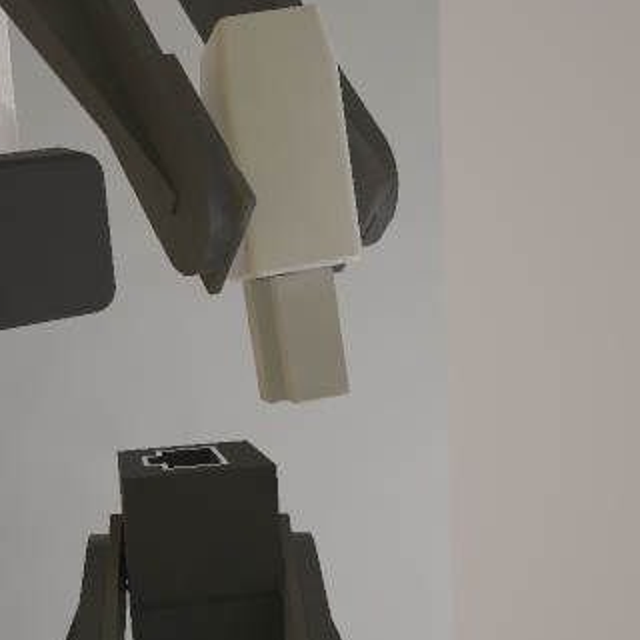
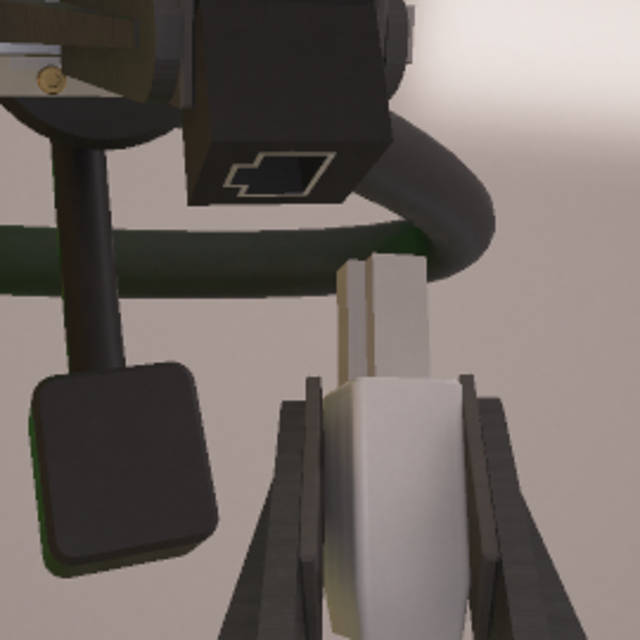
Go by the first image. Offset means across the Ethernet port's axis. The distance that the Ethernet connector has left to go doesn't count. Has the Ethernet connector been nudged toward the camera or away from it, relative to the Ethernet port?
Toward it
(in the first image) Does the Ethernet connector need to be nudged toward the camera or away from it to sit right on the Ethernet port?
Away from it
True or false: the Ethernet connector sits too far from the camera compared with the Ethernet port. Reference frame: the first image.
False
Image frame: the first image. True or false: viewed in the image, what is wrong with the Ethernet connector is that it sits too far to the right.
True
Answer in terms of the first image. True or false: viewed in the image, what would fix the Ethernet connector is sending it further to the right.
False
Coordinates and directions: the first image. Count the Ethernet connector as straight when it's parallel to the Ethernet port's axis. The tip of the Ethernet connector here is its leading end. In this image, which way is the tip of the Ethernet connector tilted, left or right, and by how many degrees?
Right, 6 degrees
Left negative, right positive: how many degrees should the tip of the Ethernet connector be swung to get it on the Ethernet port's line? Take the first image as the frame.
-6°
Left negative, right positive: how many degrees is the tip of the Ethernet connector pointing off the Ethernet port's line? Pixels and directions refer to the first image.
6°
